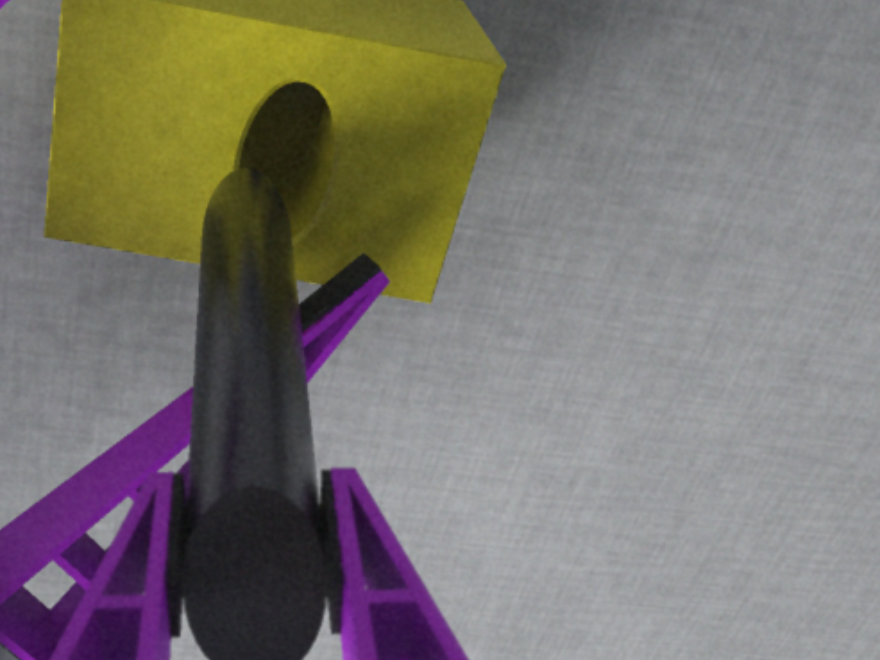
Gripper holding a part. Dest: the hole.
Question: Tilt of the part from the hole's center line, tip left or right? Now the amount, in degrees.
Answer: 1° left
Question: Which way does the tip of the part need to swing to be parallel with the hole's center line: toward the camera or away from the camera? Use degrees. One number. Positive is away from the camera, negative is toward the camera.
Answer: 1
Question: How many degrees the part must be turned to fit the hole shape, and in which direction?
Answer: 12° clockwise
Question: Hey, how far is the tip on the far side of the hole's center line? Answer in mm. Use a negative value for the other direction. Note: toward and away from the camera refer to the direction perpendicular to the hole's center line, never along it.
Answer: 10.2
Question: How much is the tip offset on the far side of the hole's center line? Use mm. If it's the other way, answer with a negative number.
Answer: 10.2
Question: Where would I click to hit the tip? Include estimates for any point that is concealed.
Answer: (246, 249)
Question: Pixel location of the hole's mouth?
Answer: (285, 168)
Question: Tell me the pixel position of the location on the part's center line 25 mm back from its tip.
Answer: (248, 316)
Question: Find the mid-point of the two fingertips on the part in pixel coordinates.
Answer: (252, 497)
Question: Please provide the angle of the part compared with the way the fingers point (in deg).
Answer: 0
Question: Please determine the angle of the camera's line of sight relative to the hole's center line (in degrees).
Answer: 20
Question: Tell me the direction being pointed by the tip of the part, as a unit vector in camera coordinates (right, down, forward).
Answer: [0.00, -0.59, 0.80]
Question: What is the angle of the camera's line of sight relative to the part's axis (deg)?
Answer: 25
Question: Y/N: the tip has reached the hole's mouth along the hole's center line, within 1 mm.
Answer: No
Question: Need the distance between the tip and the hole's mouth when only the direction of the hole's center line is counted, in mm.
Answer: 13.2
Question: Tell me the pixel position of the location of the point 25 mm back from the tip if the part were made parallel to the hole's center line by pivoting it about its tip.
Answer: (244, 313)
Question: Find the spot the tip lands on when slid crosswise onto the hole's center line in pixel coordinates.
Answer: (287, 194)
